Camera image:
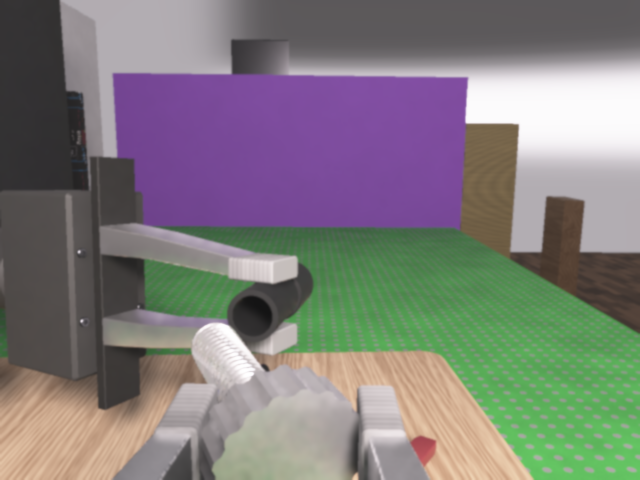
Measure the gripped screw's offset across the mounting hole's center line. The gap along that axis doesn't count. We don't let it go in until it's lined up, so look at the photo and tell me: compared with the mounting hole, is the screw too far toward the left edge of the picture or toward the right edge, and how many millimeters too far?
Toward the left edge, 4.0 mm

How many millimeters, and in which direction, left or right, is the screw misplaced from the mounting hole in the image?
4.0 mm, left

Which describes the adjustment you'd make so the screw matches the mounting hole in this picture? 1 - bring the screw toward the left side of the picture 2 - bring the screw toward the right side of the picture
2

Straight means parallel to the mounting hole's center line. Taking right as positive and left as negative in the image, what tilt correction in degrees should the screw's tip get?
35°

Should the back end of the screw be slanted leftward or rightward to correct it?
It should be slanted leftward.

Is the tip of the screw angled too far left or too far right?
Too far left

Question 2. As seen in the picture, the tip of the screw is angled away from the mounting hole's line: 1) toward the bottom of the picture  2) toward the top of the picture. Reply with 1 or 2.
2

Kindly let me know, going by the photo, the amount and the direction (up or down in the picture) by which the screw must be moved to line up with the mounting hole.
Up, 1.8 mm
